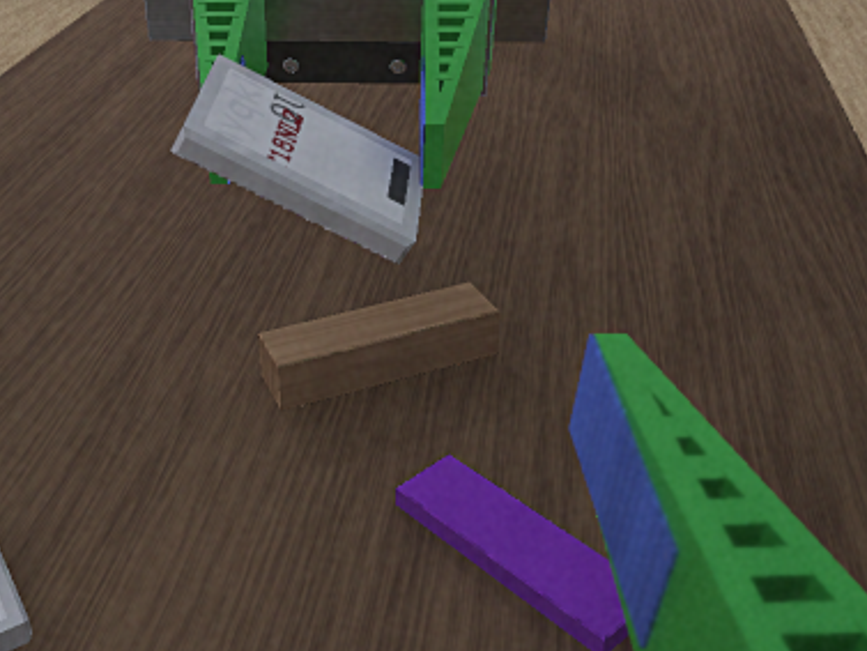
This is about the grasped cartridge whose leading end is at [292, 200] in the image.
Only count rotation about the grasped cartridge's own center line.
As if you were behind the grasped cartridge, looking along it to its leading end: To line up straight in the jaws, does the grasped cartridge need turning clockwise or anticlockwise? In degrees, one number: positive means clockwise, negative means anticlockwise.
28
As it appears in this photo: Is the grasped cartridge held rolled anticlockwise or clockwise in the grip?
Clockwise
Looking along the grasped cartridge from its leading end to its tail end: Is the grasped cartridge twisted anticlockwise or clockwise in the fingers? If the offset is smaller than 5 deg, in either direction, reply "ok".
Clockwise
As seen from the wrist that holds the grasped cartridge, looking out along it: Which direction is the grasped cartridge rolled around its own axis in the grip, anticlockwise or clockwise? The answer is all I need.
Anticlockwise
